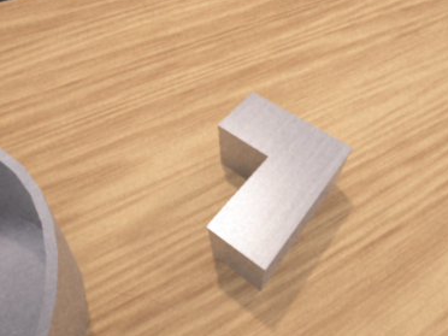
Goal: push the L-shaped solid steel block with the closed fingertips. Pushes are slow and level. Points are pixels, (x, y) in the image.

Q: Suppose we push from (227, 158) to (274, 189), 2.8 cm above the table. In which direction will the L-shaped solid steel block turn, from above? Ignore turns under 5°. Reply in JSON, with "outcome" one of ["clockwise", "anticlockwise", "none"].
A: {"outcome": "anticlockwise"}
